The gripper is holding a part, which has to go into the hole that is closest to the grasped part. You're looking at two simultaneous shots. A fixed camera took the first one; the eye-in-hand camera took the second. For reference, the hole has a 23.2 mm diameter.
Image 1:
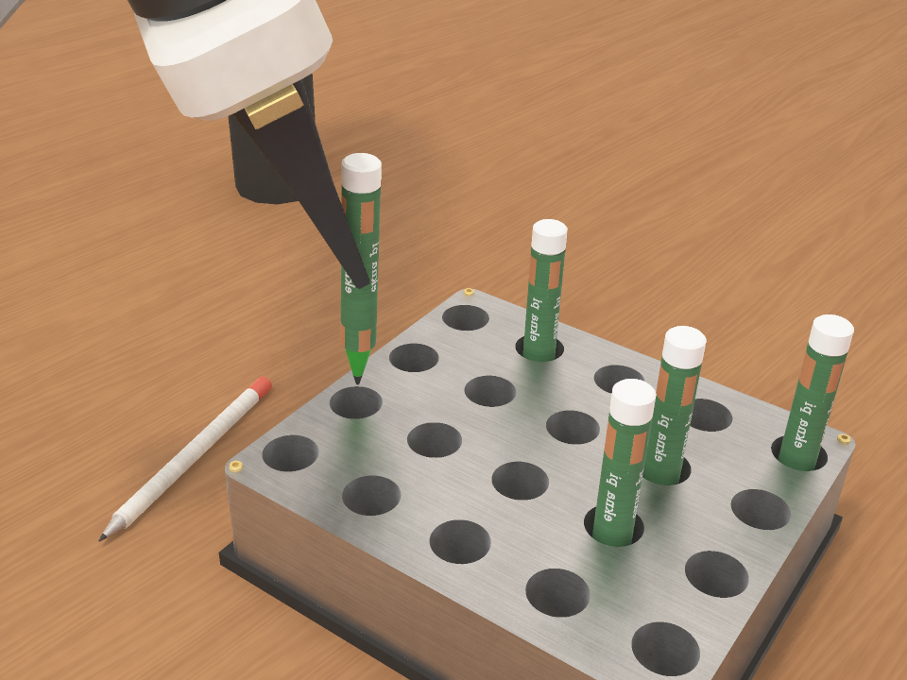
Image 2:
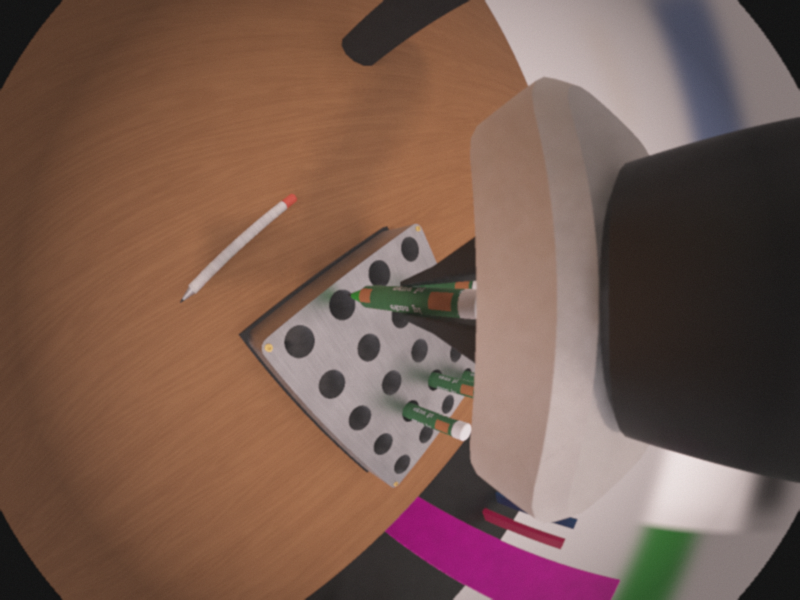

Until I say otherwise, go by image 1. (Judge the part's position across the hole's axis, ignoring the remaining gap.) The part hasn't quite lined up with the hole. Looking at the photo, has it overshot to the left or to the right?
It has overshot to the right.

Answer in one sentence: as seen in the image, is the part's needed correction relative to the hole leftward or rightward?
Its needed correction is leftward.

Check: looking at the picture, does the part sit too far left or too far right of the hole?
Too far right

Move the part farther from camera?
No

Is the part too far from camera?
Yes

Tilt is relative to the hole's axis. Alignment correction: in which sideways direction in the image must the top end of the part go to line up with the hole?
Left

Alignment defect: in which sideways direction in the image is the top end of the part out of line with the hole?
Right

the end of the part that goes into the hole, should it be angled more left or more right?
right
